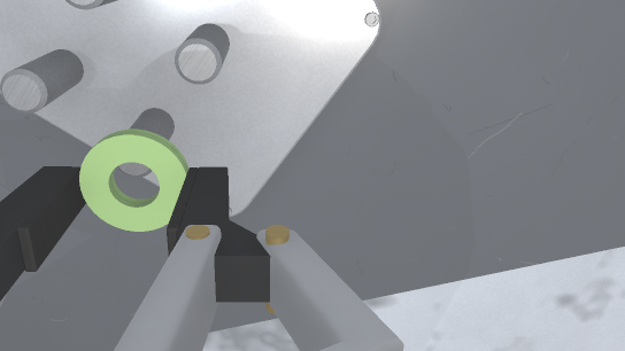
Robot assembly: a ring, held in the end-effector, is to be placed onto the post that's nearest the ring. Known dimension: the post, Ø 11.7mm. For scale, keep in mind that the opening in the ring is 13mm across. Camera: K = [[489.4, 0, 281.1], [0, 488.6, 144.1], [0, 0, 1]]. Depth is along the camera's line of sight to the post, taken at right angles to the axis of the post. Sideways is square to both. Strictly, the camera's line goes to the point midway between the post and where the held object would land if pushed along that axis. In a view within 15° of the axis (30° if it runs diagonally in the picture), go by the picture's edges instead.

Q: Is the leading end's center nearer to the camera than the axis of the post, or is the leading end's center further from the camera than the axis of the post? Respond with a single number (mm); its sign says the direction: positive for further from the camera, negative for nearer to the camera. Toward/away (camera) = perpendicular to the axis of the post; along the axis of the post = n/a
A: 3.0
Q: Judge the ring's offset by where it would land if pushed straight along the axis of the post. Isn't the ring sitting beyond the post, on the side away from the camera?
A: Yes
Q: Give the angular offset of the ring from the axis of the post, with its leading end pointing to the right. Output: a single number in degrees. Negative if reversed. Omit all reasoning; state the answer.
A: 0
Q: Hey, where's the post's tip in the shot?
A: [133, 159]
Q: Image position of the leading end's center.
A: [138, 177]
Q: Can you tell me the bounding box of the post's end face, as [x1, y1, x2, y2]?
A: [116, 143, 151, 175]
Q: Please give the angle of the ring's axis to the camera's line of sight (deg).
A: 29
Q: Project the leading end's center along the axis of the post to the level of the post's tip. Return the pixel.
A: [140, 174]
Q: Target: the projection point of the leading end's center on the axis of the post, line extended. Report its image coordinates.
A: [131, 162]
